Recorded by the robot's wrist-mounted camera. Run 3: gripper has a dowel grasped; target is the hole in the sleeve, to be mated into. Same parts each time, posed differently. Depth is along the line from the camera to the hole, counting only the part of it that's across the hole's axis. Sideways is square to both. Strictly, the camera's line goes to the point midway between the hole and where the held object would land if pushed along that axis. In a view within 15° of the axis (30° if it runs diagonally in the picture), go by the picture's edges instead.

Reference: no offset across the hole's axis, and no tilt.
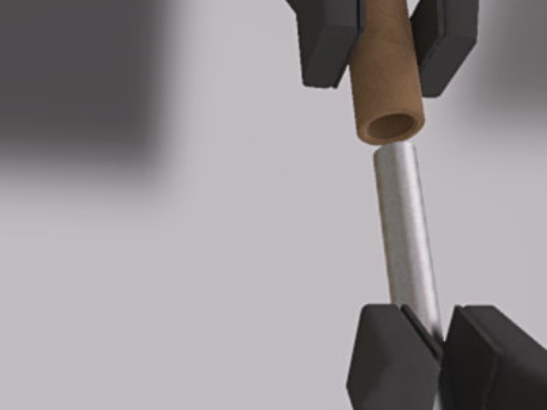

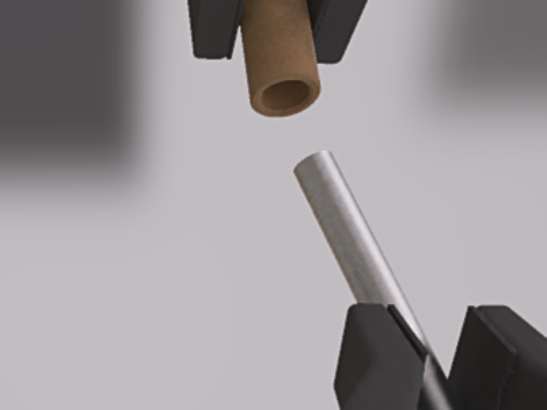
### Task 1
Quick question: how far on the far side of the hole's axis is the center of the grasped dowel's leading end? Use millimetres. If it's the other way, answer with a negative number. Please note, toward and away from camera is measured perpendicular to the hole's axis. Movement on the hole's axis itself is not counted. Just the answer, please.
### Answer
13.0
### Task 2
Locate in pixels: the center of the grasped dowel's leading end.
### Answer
[312, 163]
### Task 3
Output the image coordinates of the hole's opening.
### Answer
[285, 97]
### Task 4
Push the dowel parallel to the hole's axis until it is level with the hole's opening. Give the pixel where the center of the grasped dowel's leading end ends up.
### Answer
[307, 132]
